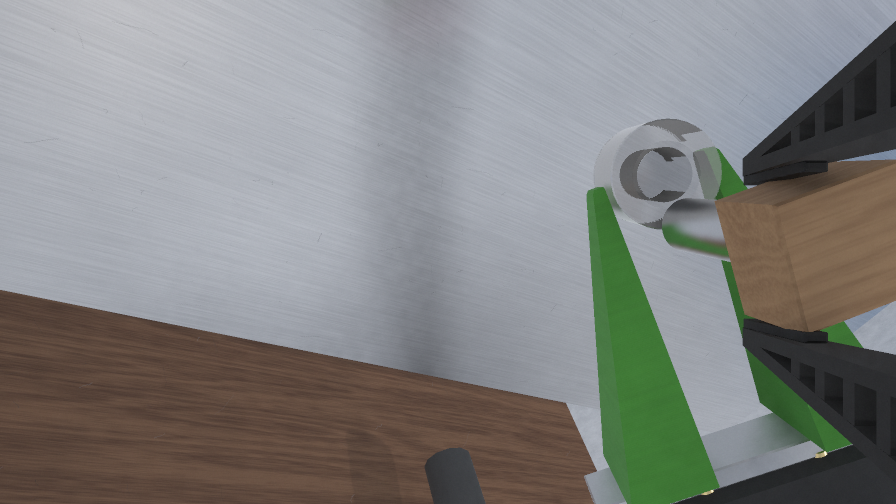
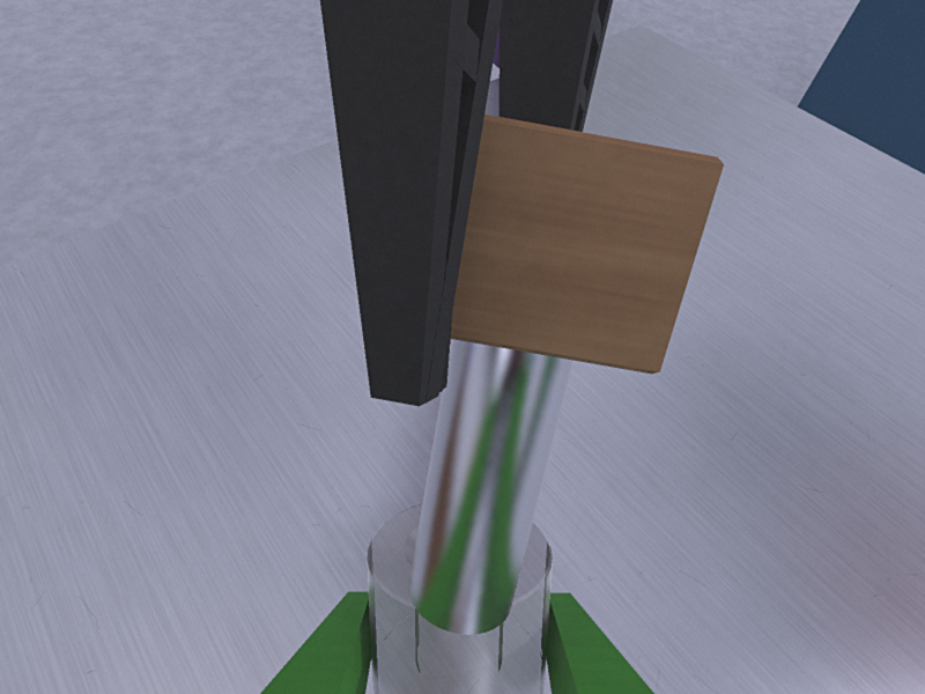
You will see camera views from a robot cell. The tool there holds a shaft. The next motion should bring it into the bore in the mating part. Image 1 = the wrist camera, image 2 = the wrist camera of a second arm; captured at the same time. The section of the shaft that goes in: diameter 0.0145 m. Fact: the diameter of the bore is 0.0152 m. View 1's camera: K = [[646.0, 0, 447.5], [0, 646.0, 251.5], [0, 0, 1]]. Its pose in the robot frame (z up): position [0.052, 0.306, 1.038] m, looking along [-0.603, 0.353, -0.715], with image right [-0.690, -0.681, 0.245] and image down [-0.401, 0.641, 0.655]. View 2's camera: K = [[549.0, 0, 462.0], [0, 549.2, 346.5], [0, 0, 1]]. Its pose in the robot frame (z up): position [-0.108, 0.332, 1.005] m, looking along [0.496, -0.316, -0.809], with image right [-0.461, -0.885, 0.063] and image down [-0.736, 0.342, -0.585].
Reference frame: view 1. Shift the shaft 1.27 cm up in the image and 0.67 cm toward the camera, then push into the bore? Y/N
No. Swing the shaft's back end 10° toward the camera, pivoting on its leading end. Then make that move, and guide it straight in.
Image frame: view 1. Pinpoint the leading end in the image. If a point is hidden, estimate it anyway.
x=685, y=224
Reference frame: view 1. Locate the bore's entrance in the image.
x=666, y=174
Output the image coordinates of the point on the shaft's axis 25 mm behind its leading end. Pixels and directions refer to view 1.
x=739, y=232
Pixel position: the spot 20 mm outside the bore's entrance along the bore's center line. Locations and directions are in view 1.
x=691, y=174
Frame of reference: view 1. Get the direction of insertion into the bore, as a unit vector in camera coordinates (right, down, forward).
[0.03, -0.12, 0.99]
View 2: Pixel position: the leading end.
x=459, y=595
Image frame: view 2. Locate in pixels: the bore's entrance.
x=459, y=546
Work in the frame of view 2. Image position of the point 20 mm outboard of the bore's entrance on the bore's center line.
x=460, y=434
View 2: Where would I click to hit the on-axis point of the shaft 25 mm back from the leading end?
x=493, y=436
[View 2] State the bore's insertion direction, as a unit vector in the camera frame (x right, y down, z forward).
[-0.01, 0.96, 0.27]
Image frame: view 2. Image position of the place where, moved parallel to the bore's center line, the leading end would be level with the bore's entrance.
x=459, y=609
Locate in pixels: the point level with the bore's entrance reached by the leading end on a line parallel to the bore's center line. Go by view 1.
x=682, y=223
